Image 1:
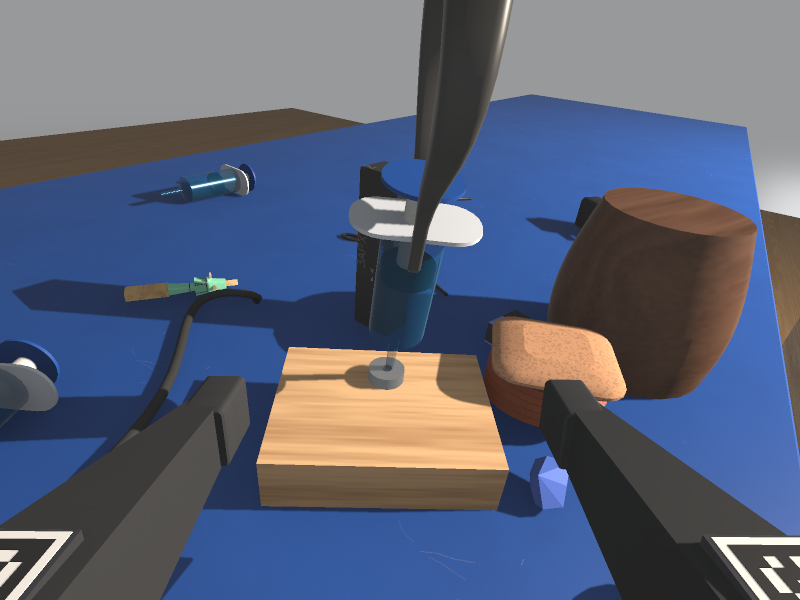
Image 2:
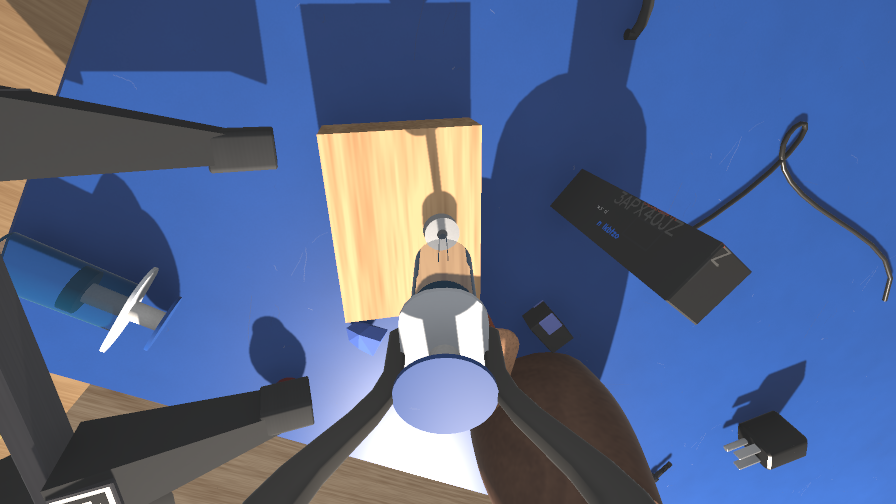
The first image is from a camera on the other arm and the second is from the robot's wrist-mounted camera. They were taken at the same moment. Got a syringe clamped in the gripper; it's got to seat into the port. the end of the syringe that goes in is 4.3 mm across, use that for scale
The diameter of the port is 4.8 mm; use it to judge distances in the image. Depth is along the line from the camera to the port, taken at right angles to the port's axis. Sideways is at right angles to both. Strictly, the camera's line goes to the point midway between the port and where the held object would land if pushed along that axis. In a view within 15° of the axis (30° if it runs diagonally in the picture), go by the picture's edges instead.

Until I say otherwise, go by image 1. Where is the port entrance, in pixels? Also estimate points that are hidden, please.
(386, 367)

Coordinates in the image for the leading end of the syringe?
(389, 367)

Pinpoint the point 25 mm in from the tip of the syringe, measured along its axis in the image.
(396, 326)

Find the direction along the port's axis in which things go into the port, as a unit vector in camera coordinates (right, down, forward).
[-0.08, 0.85, 0.51]

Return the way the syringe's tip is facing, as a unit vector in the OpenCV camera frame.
[-0.14, 0.75, 0.64]

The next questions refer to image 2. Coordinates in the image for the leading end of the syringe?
(442, 237)

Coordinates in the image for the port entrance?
(442, 234)

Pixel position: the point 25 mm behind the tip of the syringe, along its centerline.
(443, 265)

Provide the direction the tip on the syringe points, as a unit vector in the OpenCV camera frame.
[-0.01, -0.46, 0.89]

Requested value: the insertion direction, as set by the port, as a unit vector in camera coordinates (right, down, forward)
[-0.18, -0.41, 0.90]

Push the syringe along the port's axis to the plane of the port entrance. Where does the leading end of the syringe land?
(442, 236)

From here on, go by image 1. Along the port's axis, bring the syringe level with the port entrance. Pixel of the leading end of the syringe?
(389, 367)

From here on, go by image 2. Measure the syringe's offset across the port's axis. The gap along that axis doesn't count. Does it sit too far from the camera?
Yes.

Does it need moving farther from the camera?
No.

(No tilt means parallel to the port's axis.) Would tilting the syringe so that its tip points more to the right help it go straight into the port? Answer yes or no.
no
